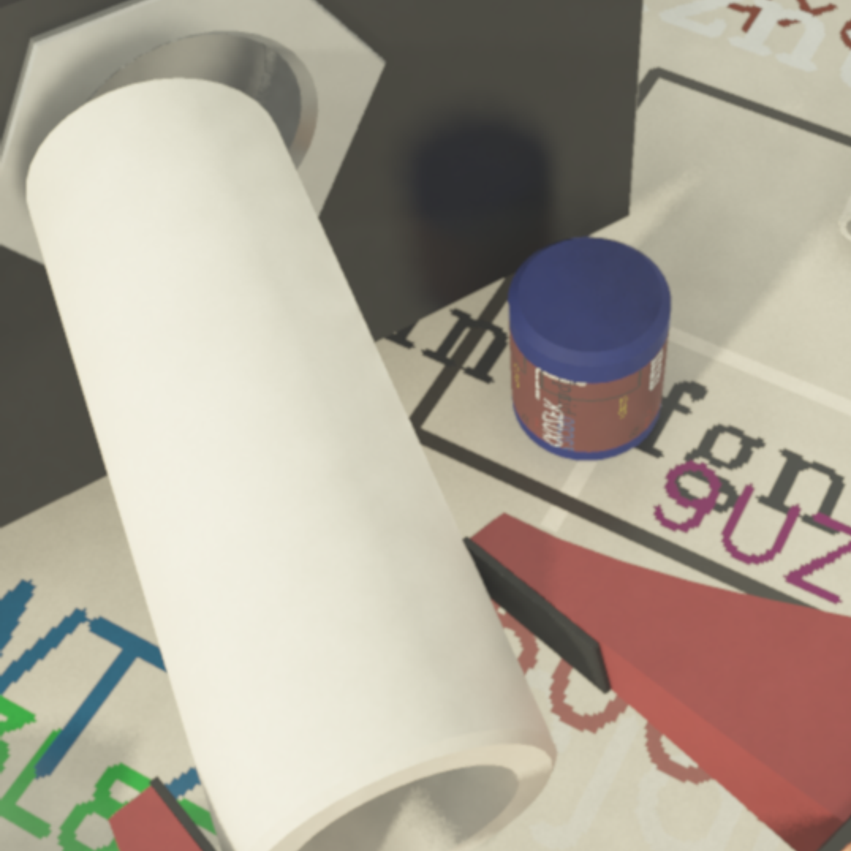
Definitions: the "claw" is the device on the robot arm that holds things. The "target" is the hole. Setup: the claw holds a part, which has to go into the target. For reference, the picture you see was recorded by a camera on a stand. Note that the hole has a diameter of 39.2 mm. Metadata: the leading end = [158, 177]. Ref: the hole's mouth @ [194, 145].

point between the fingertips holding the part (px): [326, 673]
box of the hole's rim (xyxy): [72, 42, 307, 240]
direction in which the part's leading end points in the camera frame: [-0.41, -0.73, 0.55]
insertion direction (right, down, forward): [-0.55, -0.67, 0.50]
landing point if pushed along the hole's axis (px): [145, 156]
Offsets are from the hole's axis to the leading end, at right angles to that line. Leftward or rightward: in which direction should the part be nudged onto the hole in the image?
Rightward
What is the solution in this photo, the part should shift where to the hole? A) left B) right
B
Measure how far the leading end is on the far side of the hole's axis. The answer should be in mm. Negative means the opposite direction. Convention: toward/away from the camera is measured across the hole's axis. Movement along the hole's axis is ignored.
-3.7
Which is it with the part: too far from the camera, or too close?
Too close to the camera, 3.7 mm.
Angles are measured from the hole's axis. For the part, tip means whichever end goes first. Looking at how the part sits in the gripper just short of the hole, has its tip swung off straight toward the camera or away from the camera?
Its tip has swung 2.0° away from the camera.
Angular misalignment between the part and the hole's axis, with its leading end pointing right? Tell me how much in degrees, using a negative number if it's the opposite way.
8.8
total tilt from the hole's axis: 9.0 deg
